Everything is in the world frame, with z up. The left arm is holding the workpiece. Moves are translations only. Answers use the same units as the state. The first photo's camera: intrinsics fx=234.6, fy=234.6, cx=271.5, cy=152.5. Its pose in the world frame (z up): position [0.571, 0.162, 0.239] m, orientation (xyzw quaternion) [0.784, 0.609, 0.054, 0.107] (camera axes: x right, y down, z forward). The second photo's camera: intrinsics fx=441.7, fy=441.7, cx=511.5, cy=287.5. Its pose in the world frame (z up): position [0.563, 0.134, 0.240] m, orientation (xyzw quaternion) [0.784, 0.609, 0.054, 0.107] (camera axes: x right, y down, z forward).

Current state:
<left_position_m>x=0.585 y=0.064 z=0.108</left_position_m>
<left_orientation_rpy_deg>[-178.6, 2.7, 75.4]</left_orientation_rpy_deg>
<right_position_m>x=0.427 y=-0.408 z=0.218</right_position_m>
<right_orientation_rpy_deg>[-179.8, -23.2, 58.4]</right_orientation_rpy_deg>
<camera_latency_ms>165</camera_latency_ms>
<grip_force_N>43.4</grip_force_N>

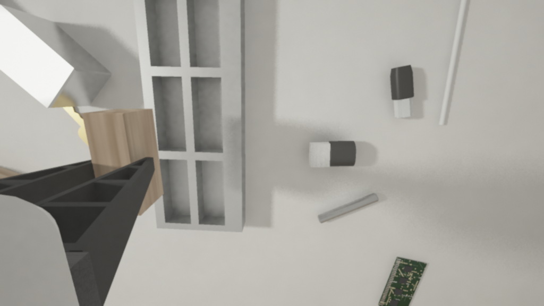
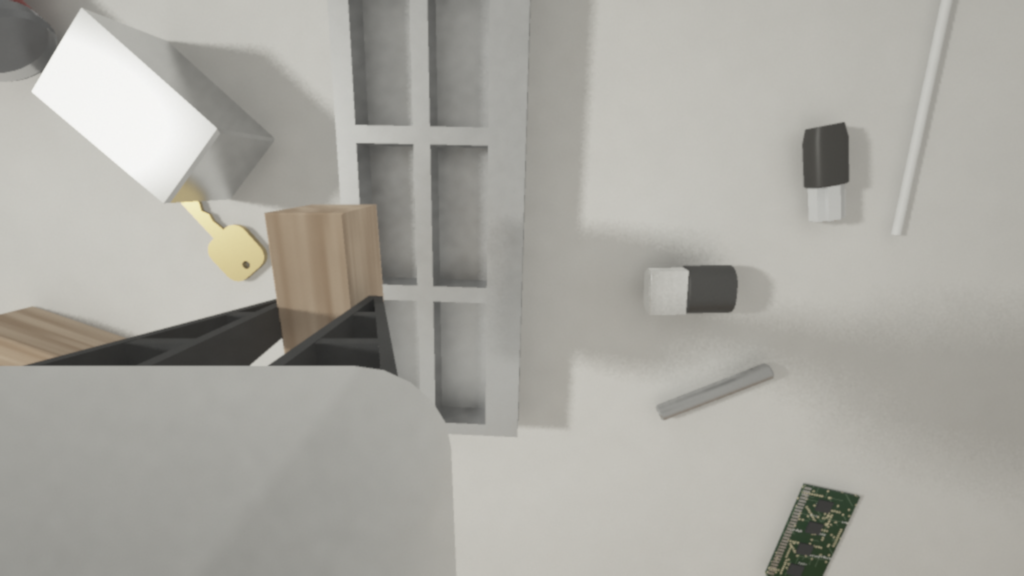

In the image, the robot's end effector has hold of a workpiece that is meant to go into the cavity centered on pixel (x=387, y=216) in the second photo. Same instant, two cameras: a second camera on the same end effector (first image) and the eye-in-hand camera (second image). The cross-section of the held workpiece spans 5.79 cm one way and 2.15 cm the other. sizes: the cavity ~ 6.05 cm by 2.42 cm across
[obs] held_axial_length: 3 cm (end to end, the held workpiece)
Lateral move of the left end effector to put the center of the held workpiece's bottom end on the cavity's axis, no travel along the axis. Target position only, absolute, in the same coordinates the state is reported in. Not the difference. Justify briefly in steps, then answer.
Now at x=0.585 y=0.064 z=0.108
Move by x=-0.021 y=0.006 z=0.000
x: 0.585 - 0.021 = 0.564
y: 0.064 + 0.006 = 0.070
z: 0.108 + 0.000 = 0.108
Final answer: x=0.564 y=0.070 z=0.108

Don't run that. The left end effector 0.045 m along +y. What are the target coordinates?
x=0.585 y=0.109 z=0.108

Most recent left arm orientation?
[-178.6, 2.7, 75.4]
